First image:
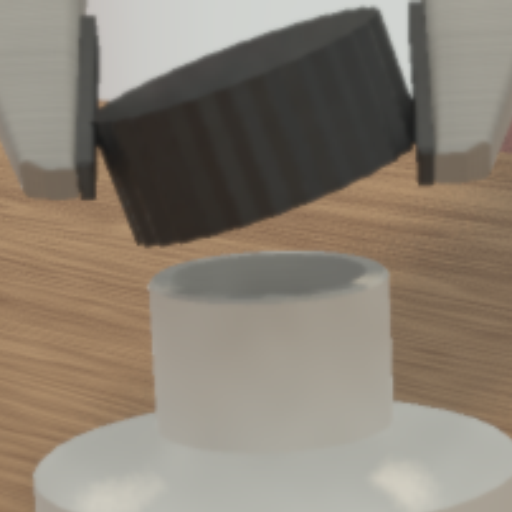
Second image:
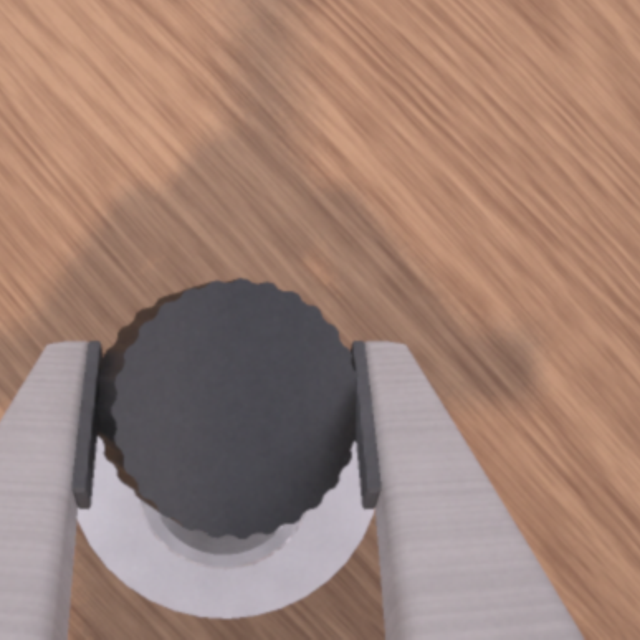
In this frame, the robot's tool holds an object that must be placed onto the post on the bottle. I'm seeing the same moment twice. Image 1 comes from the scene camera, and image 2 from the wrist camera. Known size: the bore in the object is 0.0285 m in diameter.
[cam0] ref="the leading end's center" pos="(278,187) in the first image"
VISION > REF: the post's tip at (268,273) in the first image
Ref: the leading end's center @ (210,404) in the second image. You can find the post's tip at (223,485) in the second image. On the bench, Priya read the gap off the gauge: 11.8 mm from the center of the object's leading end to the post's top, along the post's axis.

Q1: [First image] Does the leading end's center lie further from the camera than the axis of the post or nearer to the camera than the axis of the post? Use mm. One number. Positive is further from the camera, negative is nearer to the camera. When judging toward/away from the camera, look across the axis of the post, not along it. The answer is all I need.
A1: -12.8

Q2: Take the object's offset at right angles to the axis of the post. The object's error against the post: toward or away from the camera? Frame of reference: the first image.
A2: Toward

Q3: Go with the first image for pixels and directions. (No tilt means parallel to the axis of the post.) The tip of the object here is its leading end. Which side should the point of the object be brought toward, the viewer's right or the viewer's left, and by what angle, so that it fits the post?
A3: The viewer's left, 18°

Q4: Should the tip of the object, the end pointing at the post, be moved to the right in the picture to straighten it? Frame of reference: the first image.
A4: No

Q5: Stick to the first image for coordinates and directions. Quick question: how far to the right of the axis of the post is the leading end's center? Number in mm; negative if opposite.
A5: +1.5

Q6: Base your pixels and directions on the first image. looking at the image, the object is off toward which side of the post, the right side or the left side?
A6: the right side
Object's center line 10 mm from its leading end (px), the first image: (245,97)
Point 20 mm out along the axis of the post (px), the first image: (260,91)
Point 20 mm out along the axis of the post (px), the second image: (223,506)
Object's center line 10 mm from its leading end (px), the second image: (233,408)
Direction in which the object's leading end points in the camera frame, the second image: [-0.31, 0.18, 0.93]
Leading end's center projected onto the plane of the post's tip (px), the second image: (211,400)
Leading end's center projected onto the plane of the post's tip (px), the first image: (283,297)

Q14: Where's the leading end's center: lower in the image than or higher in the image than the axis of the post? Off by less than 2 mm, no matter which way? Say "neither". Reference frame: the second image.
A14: Higher

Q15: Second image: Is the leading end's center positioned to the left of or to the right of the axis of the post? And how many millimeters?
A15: Left, 1.8 mm
